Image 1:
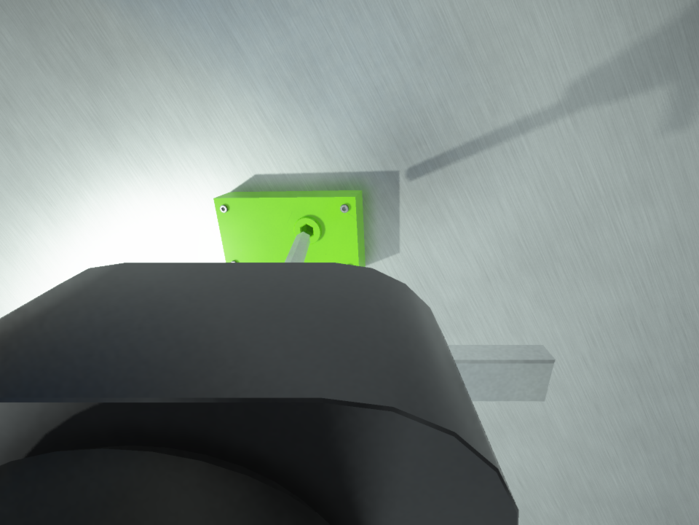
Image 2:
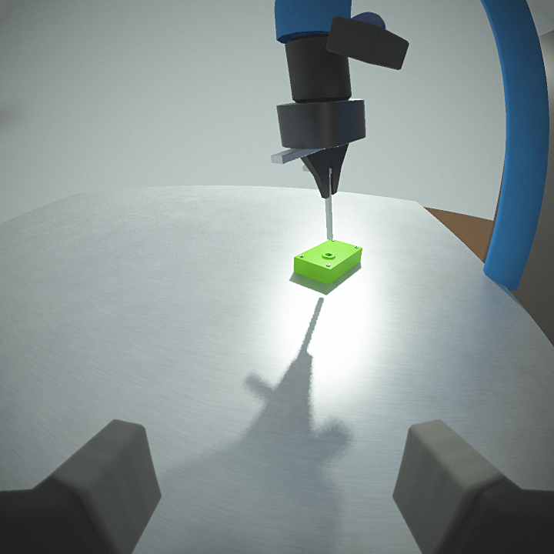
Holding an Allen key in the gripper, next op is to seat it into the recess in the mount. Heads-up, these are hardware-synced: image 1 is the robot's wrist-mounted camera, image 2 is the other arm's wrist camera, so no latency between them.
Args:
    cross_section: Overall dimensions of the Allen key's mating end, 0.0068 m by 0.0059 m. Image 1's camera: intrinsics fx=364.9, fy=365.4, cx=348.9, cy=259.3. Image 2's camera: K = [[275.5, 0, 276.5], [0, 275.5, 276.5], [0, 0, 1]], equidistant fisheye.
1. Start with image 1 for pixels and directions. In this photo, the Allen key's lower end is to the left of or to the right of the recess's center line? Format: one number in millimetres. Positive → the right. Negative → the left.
5.1

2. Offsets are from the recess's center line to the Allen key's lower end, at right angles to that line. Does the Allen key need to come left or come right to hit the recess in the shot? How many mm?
Left, 5.1 mm

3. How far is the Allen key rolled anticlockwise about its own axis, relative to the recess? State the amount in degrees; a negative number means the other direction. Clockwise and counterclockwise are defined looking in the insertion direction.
-3
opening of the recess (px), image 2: (328,254)

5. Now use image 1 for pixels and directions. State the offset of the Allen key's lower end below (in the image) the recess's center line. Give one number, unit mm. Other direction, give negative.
-2.9

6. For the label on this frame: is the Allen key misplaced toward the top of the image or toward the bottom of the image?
Top
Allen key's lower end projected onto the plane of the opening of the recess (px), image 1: (316,226)

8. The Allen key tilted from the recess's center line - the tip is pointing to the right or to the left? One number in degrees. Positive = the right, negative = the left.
-13

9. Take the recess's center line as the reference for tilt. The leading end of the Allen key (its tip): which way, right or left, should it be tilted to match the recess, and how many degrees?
Right, 13°
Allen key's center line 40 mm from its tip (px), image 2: (328,201)
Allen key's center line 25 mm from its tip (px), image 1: (295,258)
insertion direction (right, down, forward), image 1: [0.23, -0.36, 0.90]
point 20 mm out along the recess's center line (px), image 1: (292,244)
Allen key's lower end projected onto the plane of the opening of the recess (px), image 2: (328,256)
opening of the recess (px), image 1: (307,231)
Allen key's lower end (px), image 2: (330,238)
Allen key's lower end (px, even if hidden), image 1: (303,238)

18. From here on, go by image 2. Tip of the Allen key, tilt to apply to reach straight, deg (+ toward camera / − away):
11°

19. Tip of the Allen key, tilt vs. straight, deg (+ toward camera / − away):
-11°

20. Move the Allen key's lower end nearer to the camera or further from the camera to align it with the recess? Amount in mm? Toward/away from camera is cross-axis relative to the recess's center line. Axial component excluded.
further, 5.9 mm

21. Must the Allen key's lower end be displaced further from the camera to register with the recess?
yes
